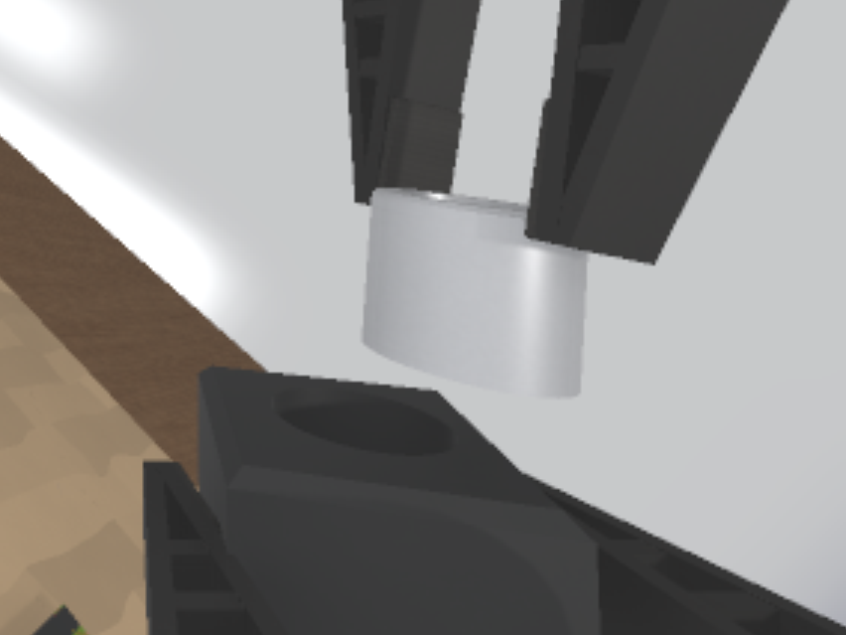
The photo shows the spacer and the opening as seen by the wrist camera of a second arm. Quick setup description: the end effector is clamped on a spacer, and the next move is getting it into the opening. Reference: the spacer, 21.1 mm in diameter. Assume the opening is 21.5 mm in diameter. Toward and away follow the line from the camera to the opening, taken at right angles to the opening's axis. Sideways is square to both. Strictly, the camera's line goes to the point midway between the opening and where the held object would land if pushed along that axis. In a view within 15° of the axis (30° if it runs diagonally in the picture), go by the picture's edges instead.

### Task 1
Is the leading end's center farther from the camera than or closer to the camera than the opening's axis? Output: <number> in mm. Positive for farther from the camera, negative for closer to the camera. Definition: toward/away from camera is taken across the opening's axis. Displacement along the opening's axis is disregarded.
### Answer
-6.6
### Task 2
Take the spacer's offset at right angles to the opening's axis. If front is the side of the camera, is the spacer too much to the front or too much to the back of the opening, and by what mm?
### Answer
Too much to the front, 6.6 mm.
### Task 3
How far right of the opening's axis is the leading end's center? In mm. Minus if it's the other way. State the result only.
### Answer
+11.3
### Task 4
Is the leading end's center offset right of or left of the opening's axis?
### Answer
Right
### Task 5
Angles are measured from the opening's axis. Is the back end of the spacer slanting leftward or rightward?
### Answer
It slants rightward.
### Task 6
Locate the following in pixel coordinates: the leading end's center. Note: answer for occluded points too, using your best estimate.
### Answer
(463, 362)
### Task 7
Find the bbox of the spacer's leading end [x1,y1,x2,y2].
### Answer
[362, 332, 580, 398]
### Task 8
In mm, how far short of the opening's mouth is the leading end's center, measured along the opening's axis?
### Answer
11.4 mm
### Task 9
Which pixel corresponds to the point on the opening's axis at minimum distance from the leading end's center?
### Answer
(357, 331)
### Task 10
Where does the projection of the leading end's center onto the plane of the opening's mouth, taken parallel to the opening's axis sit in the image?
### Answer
(466, 460)
